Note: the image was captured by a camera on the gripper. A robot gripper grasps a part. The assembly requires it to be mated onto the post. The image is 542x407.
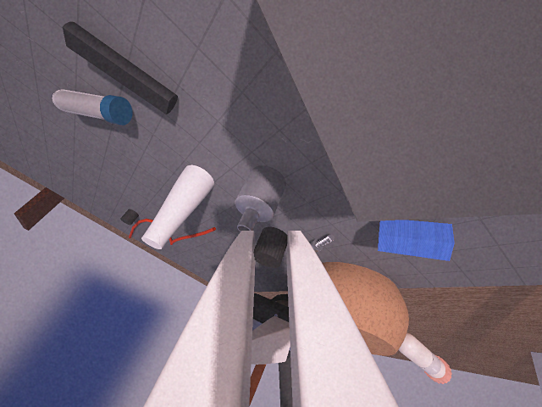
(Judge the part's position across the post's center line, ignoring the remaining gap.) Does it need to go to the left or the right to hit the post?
left
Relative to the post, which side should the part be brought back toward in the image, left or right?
Left
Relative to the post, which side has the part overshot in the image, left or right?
Right
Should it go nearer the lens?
No
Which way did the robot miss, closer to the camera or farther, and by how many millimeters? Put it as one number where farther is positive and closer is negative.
-23.4 mm
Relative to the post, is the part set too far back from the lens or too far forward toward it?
Too far forward toward the lens, 23.4 mm.
